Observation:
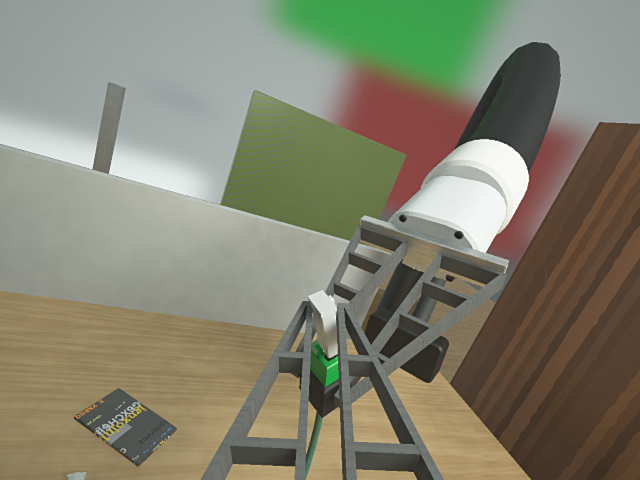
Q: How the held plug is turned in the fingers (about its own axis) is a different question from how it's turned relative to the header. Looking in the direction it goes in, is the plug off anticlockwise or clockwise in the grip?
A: anticlockwise
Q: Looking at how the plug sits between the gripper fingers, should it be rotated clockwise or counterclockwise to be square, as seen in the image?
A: Clockwise
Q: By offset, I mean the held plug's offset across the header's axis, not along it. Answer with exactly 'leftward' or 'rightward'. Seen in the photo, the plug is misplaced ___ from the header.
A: rightward
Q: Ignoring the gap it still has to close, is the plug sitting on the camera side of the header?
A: Yes
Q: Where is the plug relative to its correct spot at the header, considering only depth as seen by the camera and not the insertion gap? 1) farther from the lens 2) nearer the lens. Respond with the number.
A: 2
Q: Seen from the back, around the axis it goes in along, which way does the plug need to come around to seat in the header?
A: Counterclockwise
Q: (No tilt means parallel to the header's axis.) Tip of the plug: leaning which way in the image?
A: Right
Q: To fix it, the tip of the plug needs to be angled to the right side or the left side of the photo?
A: It needs to be angled to the left side.
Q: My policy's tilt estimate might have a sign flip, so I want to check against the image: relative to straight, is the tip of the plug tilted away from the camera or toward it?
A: The tip is tilted away from the camera.
